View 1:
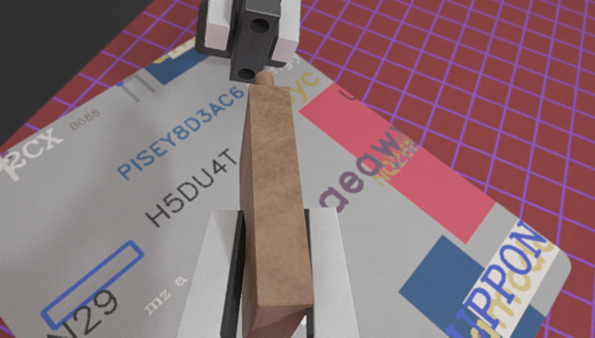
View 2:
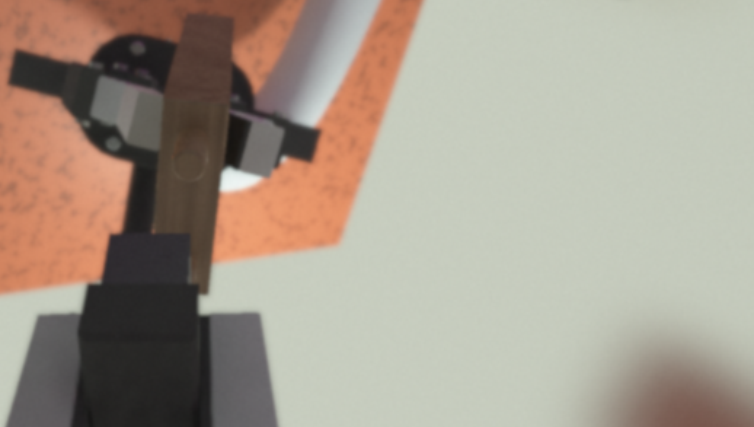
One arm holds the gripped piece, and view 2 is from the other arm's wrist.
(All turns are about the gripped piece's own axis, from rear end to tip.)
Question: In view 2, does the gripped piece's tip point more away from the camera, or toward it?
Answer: toward

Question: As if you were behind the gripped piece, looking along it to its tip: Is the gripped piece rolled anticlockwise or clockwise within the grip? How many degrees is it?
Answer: clockwise, 11°
